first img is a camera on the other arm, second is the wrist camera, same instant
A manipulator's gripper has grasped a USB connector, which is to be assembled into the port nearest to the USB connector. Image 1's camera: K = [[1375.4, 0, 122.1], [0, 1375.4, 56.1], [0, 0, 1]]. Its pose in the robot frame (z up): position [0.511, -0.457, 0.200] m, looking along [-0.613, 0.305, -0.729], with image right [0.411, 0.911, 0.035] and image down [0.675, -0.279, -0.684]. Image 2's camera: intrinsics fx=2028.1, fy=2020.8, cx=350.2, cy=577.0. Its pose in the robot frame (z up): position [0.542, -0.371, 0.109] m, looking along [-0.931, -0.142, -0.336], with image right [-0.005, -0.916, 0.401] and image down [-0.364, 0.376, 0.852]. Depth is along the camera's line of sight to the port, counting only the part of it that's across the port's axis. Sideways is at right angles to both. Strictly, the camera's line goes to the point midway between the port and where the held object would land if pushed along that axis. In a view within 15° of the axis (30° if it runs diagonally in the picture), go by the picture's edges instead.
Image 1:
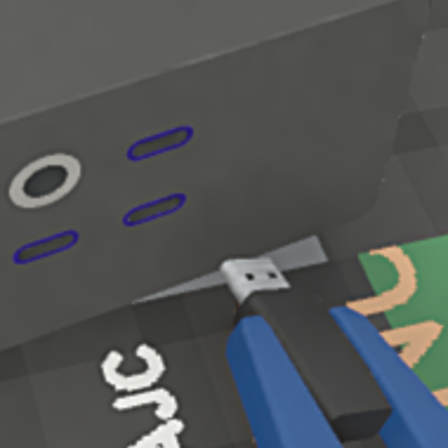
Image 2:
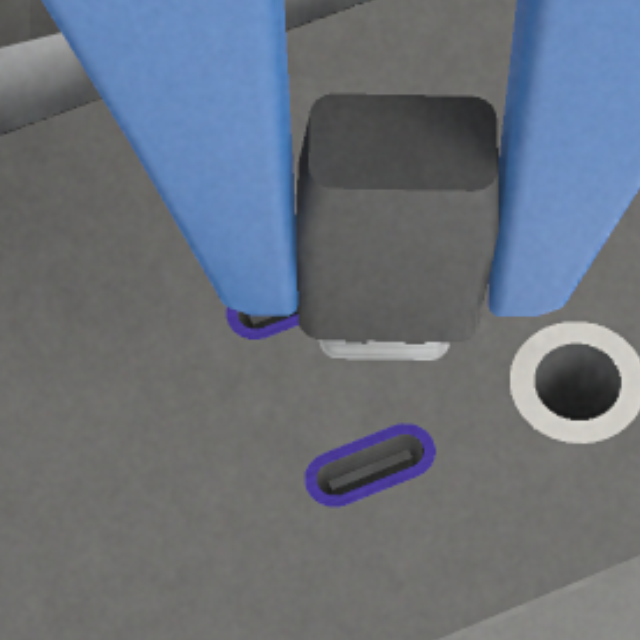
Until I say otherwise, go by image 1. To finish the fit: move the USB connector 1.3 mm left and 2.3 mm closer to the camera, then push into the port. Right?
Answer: No. That move goes the wrong way. Tilt the USB connector's back end 3 deg left and 5 deg farther from the camera, pivoting on its tip. Turn it 24 deg counterclockwise, as seen from its back end. Move the USB connector 1.3 mm left and 2.3 mm farther from the camera. Then push it straight in.
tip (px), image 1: (244, 264)
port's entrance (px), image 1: (160, 143)
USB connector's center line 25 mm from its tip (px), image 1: (348, 416)
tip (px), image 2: (384, 342)
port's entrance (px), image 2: (370, 465)
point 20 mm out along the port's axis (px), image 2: (371, 340)
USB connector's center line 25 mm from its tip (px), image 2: (401, 156)
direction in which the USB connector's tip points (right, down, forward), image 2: [-0.02, 0.28, 0.96]
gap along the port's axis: 24.4 mm
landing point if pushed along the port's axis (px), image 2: (380, 495)
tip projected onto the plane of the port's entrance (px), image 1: (163, 130)
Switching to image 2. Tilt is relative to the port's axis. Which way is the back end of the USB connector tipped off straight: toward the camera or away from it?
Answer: The back end is tipped toward the camera.
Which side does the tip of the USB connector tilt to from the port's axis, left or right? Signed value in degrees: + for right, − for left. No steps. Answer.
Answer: -2
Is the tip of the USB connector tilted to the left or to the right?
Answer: The tip is tilted to the left.
